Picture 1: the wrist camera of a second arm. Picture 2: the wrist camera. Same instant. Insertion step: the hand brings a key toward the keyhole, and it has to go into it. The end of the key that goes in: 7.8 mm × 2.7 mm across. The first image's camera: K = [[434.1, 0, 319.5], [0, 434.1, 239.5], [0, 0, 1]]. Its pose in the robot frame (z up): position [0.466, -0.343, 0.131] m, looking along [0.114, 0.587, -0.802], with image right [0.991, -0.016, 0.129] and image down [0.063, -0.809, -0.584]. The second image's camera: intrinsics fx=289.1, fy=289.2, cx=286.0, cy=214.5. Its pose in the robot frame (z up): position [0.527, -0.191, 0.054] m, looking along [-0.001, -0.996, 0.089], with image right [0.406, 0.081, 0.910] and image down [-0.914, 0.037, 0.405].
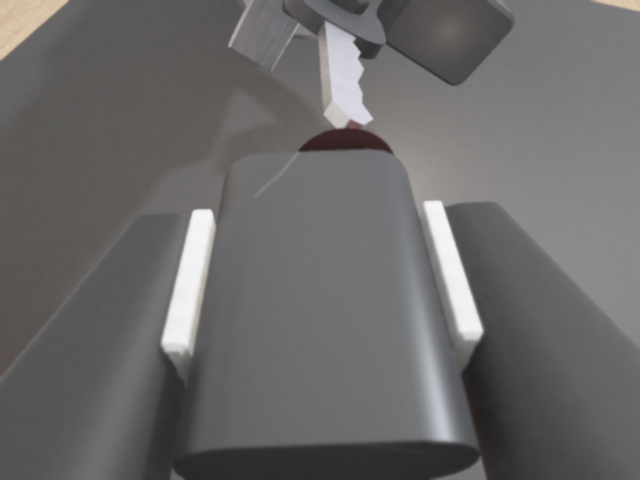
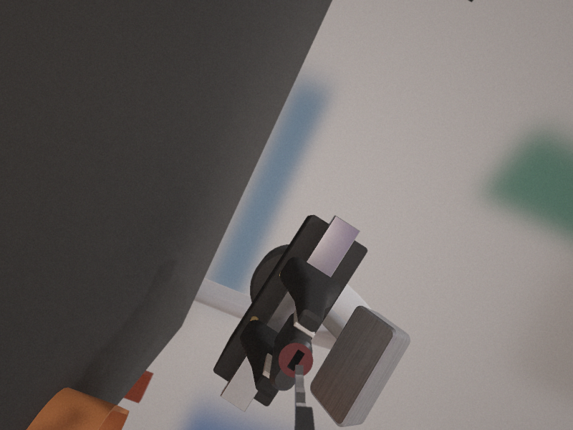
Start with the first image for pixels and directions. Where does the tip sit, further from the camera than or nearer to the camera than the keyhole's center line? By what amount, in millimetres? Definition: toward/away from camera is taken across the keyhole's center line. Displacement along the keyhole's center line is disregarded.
0 mm

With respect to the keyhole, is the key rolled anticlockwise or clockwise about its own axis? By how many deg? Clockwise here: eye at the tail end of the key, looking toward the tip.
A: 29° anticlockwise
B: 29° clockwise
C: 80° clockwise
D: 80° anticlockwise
A

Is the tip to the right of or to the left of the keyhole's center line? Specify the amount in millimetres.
2 mm right

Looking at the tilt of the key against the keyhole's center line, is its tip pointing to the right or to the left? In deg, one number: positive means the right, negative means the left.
0

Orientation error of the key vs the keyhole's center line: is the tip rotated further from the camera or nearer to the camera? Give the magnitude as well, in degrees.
0°
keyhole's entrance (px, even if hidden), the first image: (343, 173)
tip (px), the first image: (352, 128)
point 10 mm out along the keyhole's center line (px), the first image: (339, 129)
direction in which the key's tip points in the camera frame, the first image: [0.03, 0.74, -0.67]
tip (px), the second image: (298, 369)
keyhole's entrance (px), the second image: (295, 360)
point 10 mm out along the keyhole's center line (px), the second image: (296, 373)
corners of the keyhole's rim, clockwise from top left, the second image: (298, 349), (305, 353), (293, 371), (286, 366)
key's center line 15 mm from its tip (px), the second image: (299, 394)
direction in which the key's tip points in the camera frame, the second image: [0.02, 0.01, 1.00]
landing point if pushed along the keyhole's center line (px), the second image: (298, 356)
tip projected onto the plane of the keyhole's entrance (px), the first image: (358, 173)

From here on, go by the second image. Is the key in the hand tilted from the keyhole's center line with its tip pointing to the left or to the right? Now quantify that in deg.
0°
